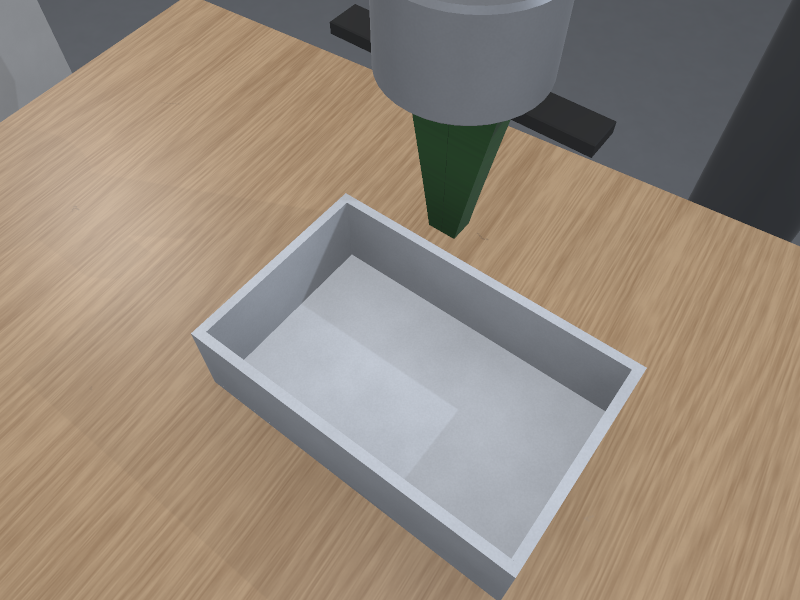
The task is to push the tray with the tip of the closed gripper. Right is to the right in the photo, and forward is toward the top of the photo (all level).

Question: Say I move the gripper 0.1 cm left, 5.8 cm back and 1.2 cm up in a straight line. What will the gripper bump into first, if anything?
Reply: The tray
